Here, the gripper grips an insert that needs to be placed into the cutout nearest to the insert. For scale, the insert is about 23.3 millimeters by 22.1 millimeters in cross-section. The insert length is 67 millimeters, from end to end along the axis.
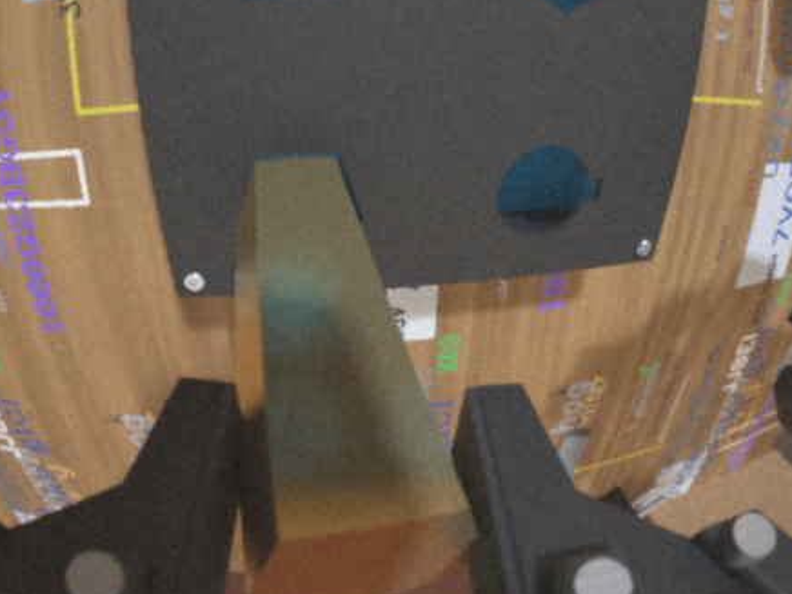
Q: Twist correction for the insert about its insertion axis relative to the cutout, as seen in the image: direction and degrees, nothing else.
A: counterclockwise 2°
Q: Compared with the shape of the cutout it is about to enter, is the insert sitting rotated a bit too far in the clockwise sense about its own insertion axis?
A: Yes
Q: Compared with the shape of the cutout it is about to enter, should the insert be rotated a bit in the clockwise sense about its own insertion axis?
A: No
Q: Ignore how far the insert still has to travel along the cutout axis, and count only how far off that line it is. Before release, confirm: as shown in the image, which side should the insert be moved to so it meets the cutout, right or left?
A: Right
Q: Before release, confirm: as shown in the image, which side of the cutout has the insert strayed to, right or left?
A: Left
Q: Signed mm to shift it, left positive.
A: -0.7 mm
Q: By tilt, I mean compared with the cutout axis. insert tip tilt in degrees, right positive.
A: -6
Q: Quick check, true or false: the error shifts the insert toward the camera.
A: True
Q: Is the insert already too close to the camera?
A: Yes
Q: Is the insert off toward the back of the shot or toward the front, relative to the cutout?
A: Toward the front
